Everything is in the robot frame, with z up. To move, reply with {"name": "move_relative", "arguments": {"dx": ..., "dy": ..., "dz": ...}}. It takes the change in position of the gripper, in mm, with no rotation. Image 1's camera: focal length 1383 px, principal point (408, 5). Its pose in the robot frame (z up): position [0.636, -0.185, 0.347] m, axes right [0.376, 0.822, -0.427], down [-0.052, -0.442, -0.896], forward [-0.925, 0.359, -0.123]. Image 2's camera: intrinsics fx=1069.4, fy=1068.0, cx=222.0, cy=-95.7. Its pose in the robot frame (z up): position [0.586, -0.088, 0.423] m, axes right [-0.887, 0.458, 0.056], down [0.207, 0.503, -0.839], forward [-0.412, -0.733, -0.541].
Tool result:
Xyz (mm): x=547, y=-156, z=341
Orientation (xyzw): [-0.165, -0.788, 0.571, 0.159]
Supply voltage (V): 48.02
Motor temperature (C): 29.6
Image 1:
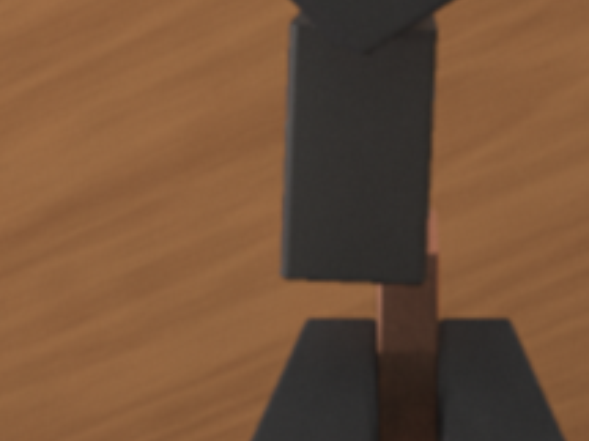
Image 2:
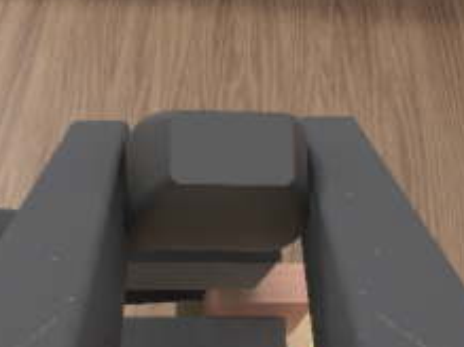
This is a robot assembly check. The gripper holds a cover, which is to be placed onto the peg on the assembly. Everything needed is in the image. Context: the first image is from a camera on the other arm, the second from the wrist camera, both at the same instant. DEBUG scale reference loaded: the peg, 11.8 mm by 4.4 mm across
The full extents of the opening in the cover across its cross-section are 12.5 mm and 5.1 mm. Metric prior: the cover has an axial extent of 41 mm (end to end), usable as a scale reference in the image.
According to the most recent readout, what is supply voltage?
48.02 V

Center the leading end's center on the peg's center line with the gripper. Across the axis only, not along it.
{"name": "move_relative", "arguments": {"dx": -7, "dy": 7, "dz": -2}}

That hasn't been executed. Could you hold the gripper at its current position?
{"name": "move_relative", "arguments": {"dx": 0, "dy": 0, "dz": 0}}
